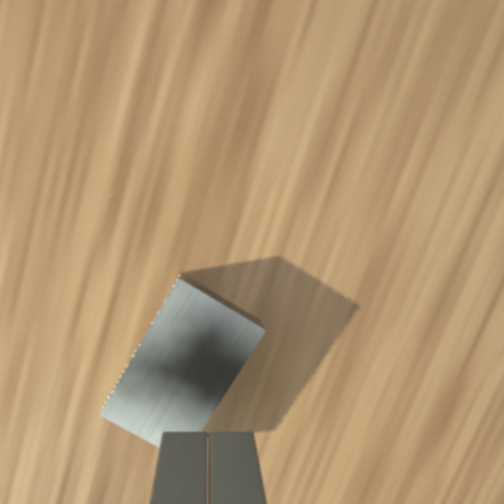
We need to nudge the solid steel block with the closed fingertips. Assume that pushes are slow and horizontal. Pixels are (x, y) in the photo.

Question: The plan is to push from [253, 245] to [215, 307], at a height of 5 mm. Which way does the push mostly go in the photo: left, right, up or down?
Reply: down

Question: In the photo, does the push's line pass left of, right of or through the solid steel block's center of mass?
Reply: Through it

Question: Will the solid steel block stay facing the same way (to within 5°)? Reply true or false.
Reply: true
